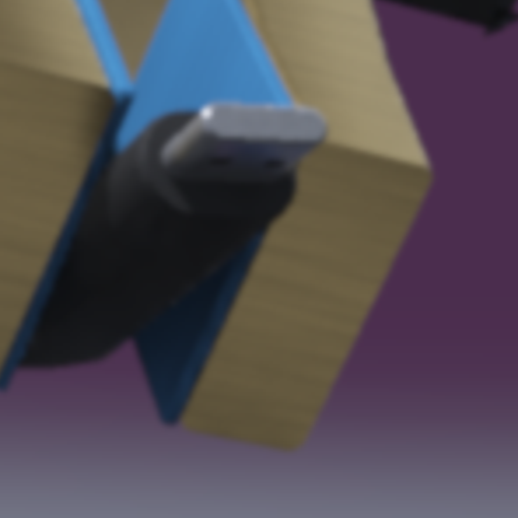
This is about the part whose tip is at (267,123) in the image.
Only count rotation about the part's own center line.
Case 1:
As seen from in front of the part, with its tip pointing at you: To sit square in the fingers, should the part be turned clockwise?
Yes
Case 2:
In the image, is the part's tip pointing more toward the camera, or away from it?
Toward
